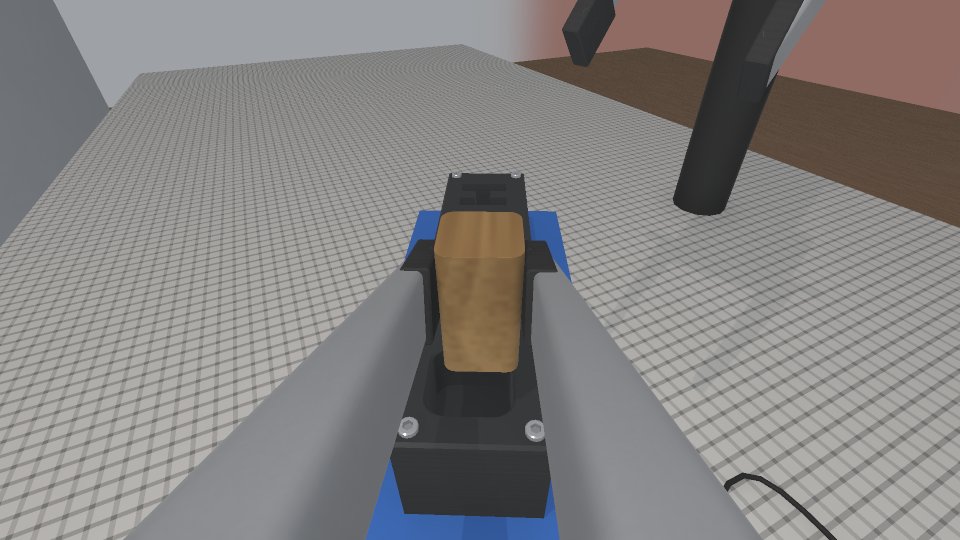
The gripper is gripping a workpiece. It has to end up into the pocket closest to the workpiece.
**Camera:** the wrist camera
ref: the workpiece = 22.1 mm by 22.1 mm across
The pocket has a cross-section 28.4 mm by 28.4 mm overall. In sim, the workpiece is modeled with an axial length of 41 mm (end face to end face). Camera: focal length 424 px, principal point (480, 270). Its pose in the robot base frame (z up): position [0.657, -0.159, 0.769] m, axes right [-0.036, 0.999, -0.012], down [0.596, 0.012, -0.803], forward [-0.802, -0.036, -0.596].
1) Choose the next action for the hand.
Shift the workpiece 3.9 mm left. Then slide it straight in.
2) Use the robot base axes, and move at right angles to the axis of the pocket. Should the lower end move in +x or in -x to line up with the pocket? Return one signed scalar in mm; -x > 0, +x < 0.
0.6
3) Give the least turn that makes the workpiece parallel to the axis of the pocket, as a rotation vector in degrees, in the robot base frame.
[0, 0, 0]
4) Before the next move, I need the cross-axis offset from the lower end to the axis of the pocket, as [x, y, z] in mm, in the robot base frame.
[-0.6, -4.0, 0.0]
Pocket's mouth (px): (470, 378)
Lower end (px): (481, 344)
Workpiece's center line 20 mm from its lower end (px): (481, 295)
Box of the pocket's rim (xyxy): [423, 346, 513, 416]
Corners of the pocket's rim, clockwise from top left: (434, 346), (511, 348), (513, 416), (423, 414)
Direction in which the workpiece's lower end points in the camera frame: [0.01, 0.80, 0.60]
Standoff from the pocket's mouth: 17.6 mm
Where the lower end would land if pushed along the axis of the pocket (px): (482, 380)
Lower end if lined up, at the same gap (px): (469, 342)
